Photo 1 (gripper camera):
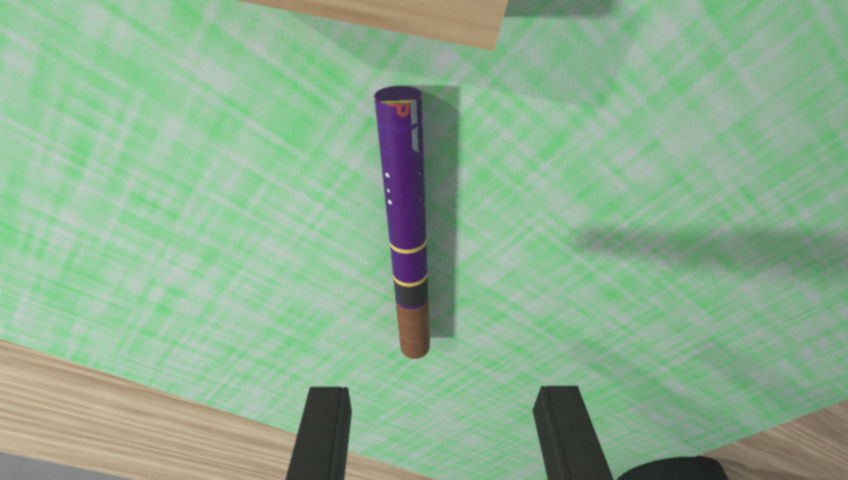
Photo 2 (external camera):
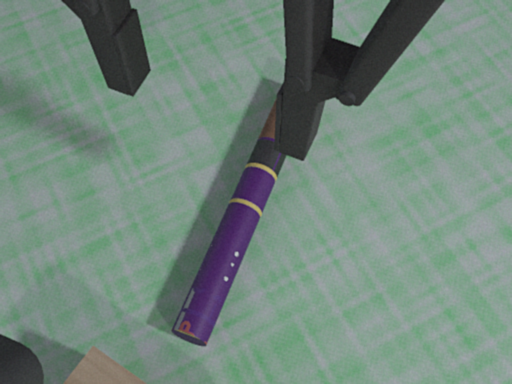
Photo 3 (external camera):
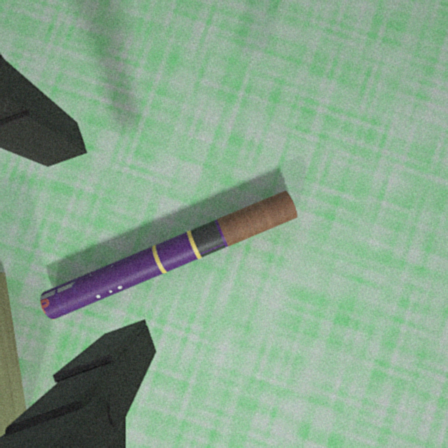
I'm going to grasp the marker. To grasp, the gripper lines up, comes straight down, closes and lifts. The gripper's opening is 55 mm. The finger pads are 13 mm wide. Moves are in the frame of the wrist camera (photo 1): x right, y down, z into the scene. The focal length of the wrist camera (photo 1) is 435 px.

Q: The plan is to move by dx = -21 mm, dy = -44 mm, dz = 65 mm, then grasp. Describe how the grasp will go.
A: It's held firmly, and lifts cleanly.

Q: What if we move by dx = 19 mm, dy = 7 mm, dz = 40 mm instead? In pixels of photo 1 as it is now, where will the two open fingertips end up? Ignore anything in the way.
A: (416, 380) and (557, 379)

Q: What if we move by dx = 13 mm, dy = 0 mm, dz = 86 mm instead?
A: (407, 335) and (518, 335)

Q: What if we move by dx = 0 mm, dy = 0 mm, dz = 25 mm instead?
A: (362, 373) and (517, 372)

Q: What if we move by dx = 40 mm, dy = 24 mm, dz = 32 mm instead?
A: (473, 433) and (620, 431)

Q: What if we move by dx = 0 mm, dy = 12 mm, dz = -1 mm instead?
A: (350, 439) and (536, 437)

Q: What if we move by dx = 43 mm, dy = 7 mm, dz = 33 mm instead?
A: (481, 384) and (628, 384)

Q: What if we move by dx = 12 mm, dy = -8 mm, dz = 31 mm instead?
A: (398, 344) and (547, 344)

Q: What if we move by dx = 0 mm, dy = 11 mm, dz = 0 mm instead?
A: (350, 437) and (535, 436)
